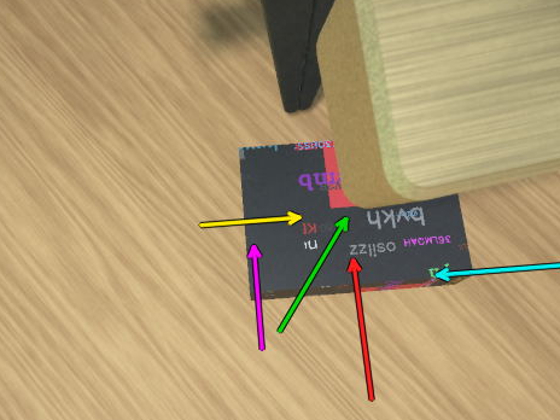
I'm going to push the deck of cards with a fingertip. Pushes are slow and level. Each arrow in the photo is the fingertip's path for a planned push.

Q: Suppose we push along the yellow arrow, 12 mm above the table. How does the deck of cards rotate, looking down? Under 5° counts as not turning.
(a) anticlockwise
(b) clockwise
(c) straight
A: c
